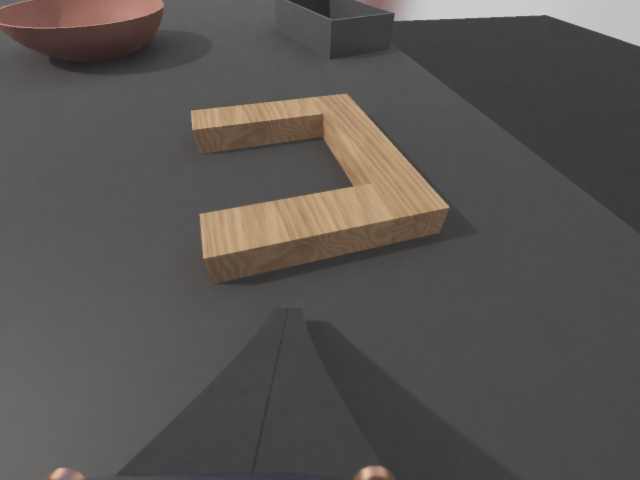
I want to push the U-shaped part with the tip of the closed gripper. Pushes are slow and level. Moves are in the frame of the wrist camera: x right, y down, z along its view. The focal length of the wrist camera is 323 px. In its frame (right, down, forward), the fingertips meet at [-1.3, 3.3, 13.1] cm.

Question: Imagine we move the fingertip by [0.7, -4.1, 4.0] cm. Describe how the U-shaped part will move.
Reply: It slides along with almost no turn.

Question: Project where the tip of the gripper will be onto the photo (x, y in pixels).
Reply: [308, 223]

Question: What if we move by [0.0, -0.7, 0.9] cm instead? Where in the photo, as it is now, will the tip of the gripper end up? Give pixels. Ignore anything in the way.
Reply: [291, 297]

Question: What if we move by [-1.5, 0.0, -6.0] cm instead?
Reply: [194, 387]
